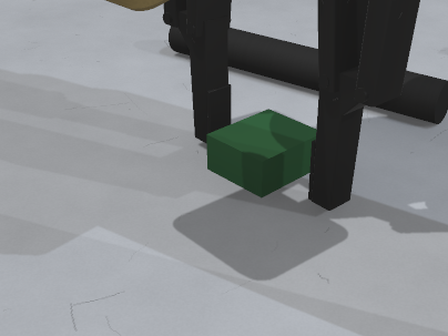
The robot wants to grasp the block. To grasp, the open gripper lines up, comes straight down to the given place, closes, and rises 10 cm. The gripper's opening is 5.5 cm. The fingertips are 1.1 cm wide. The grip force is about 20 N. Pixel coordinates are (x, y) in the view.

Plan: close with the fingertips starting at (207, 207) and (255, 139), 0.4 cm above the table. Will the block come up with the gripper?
No
